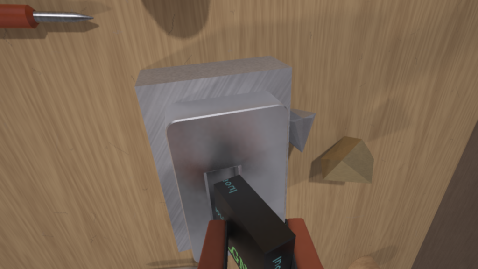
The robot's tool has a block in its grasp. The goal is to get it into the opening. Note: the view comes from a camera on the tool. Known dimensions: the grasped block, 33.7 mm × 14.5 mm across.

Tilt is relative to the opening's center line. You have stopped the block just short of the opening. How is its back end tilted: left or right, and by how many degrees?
Right, 14.7°
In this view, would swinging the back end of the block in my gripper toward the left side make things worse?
No
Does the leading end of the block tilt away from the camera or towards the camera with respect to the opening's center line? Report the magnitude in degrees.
towards, 2.9°
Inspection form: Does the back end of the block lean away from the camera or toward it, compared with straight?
The back end leans 2.9° away from the camera.
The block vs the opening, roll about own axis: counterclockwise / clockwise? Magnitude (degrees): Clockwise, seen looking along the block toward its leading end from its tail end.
clockwise, 2.3°
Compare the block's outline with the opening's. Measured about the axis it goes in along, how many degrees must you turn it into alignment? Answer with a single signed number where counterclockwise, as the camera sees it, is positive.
+2.3 degrees
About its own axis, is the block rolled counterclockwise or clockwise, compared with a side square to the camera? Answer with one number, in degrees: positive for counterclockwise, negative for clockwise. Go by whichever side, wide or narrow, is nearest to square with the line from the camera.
-23.6
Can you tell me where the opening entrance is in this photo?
(225, 197)
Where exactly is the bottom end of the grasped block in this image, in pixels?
(227, 204)
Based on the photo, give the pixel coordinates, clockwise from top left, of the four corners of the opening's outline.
(206, 174), (238, 167), (242, 217), (214, 224)
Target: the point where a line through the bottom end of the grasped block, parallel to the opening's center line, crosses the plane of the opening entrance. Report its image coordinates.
(225, 197)
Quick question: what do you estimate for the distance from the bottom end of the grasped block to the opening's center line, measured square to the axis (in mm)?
0 mm
